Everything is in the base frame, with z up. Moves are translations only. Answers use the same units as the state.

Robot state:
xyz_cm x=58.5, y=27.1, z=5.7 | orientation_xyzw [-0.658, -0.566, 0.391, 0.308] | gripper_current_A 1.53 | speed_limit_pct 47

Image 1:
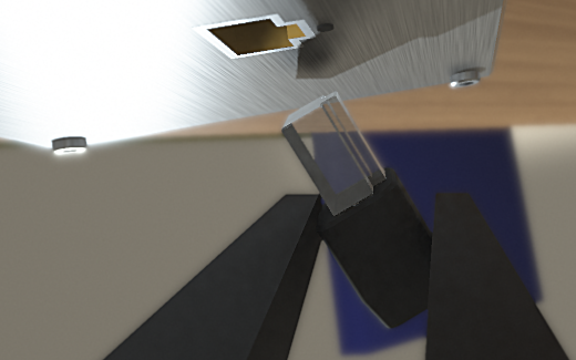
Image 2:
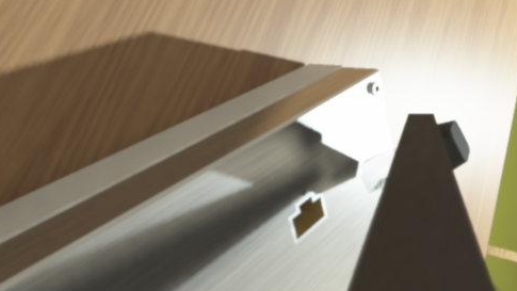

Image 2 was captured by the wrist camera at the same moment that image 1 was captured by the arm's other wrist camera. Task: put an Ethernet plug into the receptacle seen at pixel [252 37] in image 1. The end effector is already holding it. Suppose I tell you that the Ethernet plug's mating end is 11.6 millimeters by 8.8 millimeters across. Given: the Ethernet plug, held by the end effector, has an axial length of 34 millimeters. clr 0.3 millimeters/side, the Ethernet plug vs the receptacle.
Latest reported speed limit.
47%
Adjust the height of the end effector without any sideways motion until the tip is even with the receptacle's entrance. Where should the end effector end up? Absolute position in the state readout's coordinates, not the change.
x=58.5, y=27.1, z=5.2
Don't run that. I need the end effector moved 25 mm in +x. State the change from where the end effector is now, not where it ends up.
x=2.5, y=0.0, z=0.0
